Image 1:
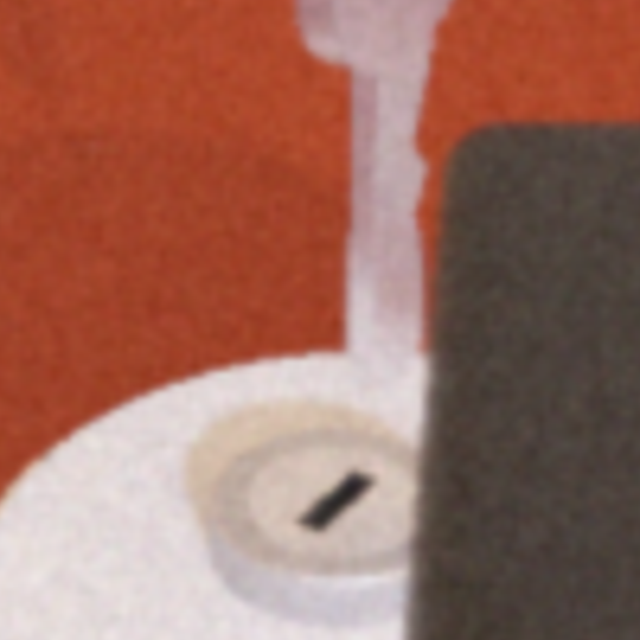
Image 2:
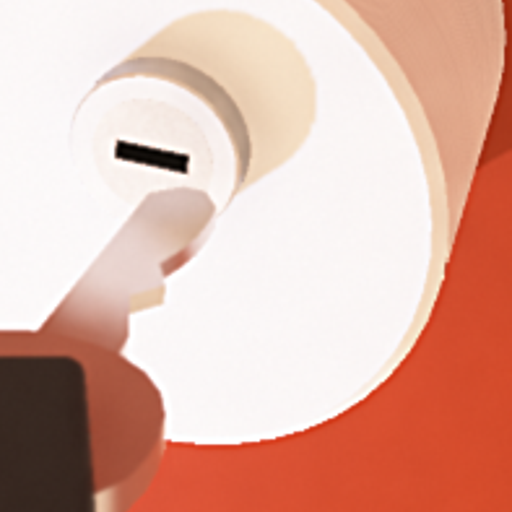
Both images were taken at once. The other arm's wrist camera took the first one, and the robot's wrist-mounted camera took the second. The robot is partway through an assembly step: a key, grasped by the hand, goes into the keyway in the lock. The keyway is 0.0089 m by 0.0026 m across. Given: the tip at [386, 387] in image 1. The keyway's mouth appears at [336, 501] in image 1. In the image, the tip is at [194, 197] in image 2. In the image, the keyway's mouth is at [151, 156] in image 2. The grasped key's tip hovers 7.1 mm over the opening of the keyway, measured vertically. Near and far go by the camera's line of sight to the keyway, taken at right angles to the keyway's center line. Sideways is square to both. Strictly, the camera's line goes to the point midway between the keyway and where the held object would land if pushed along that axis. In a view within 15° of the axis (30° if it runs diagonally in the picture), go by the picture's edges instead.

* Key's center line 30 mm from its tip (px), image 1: [392, 80]
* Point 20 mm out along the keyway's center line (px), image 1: [351, 300]
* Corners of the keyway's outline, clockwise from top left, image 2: [115, 138], [189, 154], [188, 174], [114, 158]
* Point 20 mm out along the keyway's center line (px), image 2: [92, 242]
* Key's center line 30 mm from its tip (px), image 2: [90, 336]
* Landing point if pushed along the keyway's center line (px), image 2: [212, 168]
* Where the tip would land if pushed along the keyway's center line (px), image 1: [381, 457]

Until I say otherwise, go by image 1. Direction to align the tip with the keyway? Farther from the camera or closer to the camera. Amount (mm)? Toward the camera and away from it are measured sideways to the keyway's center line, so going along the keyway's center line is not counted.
Closer, 6.4 mm

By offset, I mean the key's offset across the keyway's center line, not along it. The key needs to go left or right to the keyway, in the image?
Left

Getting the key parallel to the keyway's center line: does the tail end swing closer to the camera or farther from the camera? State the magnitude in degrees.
Farther, 1°

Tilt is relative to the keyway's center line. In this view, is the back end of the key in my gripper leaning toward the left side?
Yes

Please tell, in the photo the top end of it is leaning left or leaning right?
left

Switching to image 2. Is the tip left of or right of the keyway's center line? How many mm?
Right, 6.4 mm

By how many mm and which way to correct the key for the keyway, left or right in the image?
6.4 mm left

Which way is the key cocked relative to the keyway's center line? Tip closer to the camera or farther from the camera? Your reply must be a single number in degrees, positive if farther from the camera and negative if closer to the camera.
+1
